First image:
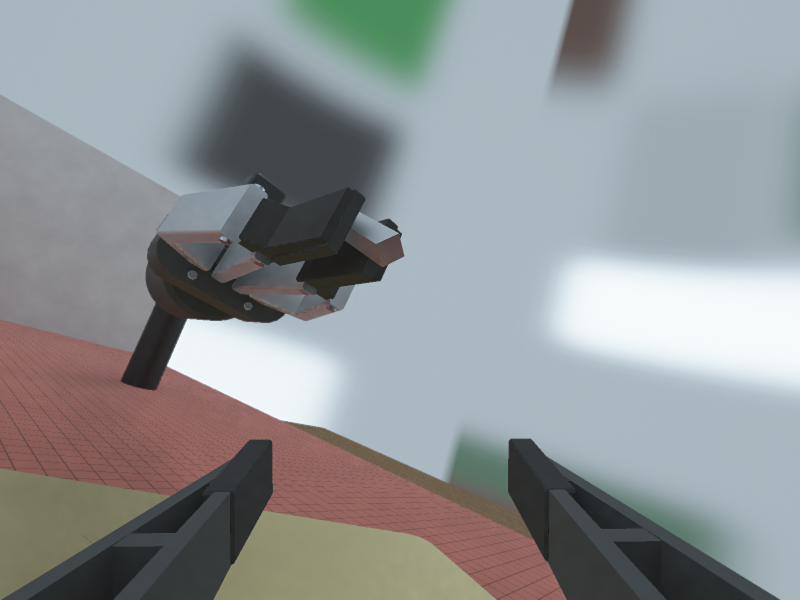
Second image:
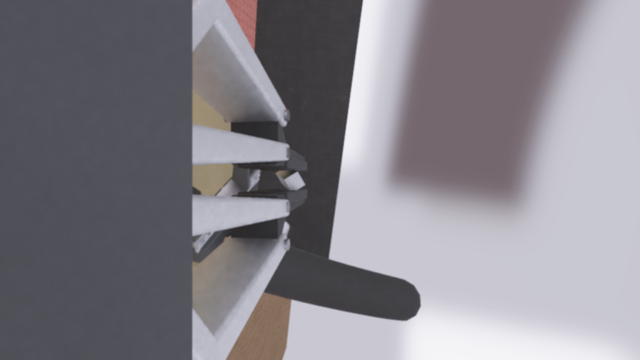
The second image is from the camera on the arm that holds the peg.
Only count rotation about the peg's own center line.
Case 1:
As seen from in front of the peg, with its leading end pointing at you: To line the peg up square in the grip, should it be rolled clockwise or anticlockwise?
Anticlockwise

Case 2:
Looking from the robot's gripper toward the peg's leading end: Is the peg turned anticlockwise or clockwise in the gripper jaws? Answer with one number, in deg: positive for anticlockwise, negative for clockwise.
32
